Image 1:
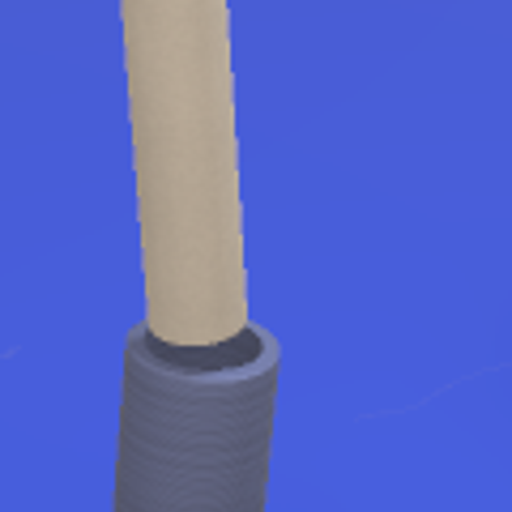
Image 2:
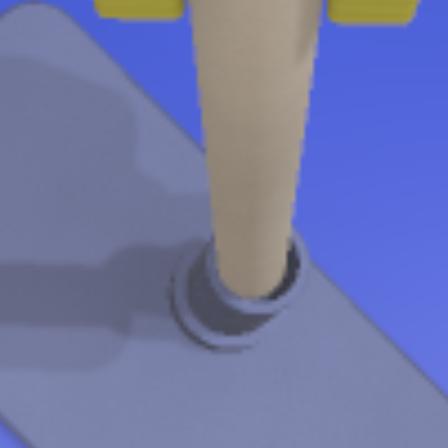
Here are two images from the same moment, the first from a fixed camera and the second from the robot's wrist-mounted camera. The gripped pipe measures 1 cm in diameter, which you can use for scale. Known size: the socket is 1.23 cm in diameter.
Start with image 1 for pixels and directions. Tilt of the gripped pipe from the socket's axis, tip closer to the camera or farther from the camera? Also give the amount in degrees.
farther, 6°

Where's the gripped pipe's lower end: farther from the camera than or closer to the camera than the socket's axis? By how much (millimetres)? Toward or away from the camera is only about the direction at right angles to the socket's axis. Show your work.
Image 1: tip at [197, 319], socket at [203, 342]
Image 2: tip at [251, 264], socket at [259, 262]
Let g be the gap along the axis, d the offset away from image 1's camera, and s the offset to the right in image 1
s ≈ -0.8 mm
In image 1 it looks 2.3 mm out along the axis: 0.89 g + 0.46 d = 2.3
In image 2 it looks -1.0 mm out along the axis: 0.24 g + 0.96 d + 0.11 s = -1.0
Solving: g = 3.5 mm, d = -1.8 mm
Answer: closer, 1.8 mm

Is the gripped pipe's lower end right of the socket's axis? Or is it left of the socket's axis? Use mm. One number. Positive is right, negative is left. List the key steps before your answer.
Tip at [197, 319], socket at [203, 342]
Gap along the axis ≈ 3.6 mm
Pushed straight in, it lands at [195, 350]
Its miss has a component of 7.6 px left
Scale that way ≈ 9.85 px/mm
Offset = 7.6 / 9.85 = 0.8 mm
Answer: -0.8

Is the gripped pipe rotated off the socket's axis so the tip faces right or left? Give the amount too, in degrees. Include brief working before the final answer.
Tip at [197, 319]
30 mm back along its center line: [178, 58]
If it were straight, that would be at [221, 47]
The difference has a component of 41.6 px left
At about 10.38 px/mm, that's 41.6 / 10.38 = 4.0 mm
Its tail end leans asin(4.0 / 30) = 8° that way, so its tip points right
Answer: right, 8°
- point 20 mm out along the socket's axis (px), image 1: [219, 165]
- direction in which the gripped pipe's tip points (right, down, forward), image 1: [-0.01, 0.86, 0.51]
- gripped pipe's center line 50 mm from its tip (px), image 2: [252, 187]
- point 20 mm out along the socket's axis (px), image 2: [284, 237]
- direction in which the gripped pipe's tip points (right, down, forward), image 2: [-0.05, 0.23, 0.97]
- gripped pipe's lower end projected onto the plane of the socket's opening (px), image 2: [247, 268]
